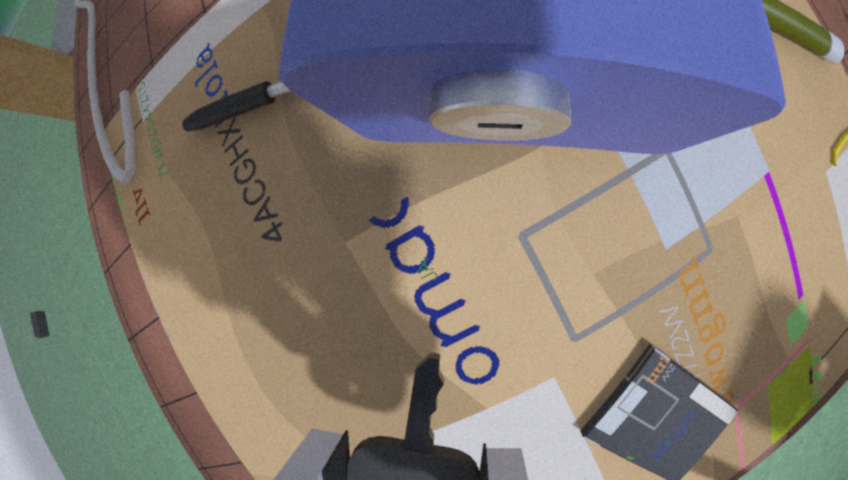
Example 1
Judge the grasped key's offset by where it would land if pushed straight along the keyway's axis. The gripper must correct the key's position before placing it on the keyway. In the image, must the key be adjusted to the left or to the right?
To the right
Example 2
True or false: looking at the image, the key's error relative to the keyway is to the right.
False
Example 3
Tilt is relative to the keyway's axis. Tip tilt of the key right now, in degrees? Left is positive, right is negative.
-6.4°
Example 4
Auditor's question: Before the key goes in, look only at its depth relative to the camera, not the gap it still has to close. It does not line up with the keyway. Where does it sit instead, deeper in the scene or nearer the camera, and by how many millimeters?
Deeper in the scene, 9.4 mm
